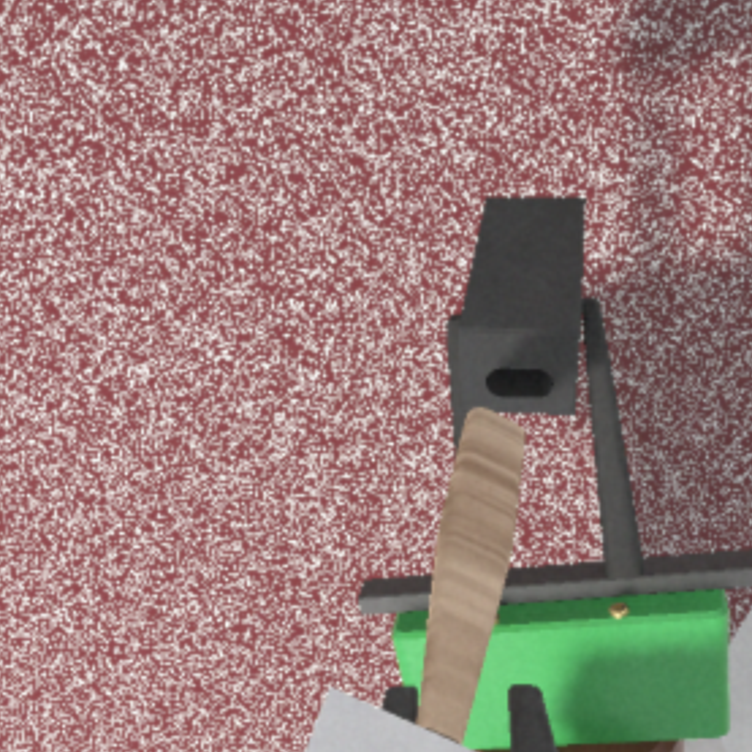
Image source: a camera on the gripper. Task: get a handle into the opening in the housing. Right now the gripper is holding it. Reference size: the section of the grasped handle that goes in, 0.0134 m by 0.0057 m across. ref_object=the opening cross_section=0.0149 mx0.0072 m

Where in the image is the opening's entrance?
[519, 383]
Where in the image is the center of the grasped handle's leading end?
[497, 421]
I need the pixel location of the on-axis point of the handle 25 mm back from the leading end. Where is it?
[488, 467]
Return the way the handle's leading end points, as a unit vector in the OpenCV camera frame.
[0.12, -0.51, 0.85]
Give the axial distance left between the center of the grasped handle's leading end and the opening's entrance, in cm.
1.28
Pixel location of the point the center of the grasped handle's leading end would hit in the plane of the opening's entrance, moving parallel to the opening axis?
[501, 390]
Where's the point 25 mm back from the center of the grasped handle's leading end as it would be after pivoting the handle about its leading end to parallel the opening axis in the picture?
[487, 491]
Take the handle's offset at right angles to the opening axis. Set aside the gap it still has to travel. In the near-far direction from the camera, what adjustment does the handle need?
Move it nearer the camera.
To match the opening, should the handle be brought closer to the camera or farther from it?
Closer
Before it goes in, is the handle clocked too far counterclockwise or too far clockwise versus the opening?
clockwise
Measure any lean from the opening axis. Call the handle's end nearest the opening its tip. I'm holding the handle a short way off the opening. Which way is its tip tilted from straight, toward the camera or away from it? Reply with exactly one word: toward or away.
away
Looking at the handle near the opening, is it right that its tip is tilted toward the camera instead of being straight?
No
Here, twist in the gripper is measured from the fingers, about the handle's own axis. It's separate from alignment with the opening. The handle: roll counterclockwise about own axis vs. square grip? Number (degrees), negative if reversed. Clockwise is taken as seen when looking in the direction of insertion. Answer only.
-27
